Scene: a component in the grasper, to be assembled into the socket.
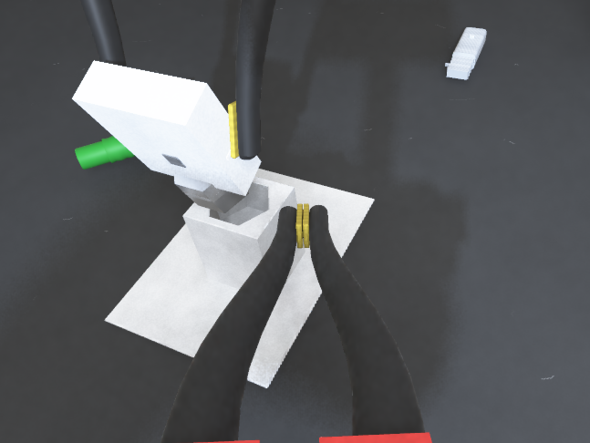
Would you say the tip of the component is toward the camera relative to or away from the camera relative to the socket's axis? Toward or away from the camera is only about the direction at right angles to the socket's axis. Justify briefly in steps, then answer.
Tip at (223, 186), socket at (239, 200)
Gap along the axis ≈ 5.4 mm
Pushed straight in, it lands at (226, 196)
Its miss has a component of 7.3 px away from the camera
Scale that way ≈ 1.63 px/mm
Offset = 7.3 / 1.63 = 4.5 mm
Answer: away
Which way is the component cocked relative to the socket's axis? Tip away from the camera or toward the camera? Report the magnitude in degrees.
away, 15°
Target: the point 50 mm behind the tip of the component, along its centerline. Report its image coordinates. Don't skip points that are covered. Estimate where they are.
(157, 113)
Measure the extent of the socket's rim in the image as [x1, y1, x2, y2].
[209, 179, 268, 223]
